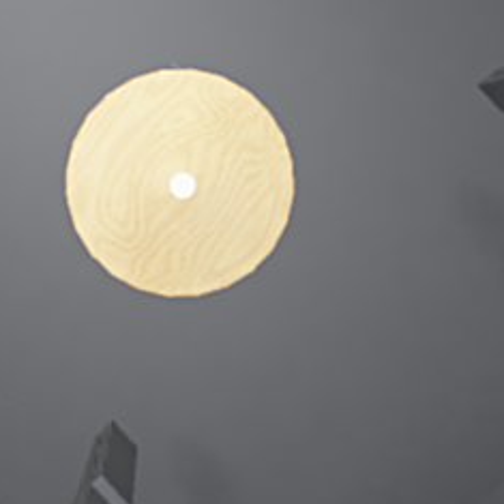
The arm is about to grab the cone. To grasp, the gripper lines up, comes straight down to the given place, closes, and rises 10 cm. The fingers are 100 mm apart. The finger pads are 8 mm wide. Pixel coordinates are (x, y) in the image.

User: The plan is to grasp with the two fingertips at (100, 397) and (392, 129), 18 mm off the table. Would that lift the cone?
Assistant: No
